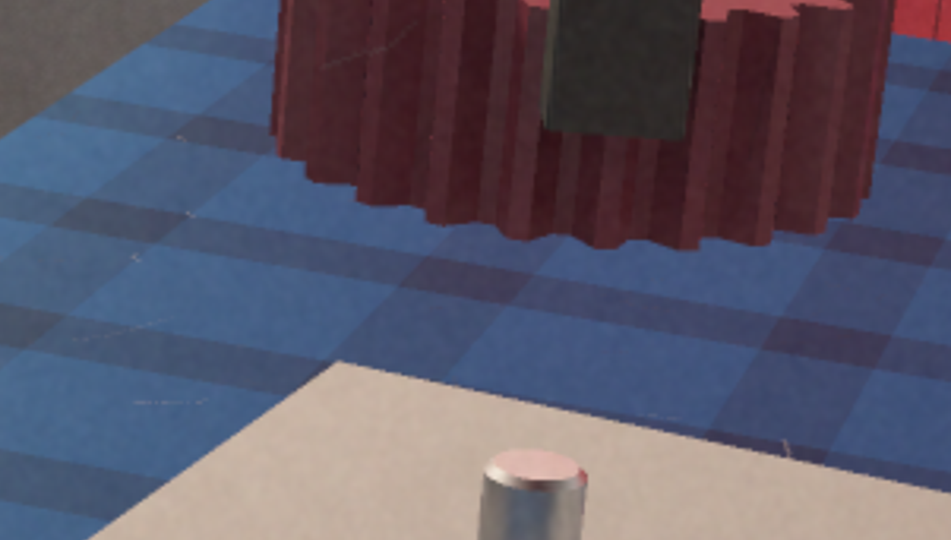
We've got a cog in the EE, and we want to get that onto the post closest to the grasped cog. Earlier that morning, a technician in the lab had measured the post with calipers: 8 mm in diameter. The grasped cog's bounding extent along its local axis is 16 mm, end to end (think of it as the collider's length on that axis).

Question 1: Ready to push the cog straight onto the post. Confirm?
Yes. It's lined up and straight, so guide it straight on.
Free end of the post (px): (536,464)
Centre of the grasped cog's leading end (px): (570,158)
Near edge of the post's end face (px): (535,479)
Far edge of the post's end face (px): (538,450)
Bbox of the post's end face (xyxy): [493, 449, 579, 480]
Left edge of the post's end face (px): (493,460)
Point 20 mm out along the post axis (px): (564,214)
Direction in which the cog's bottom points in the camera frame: [-0.09, 0.93, 0.36]
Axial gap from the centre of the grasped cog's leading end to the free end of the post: 24.3 mm
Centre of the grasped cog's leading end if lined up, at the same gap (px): (570,159)
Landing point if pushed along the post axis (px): (536,464)
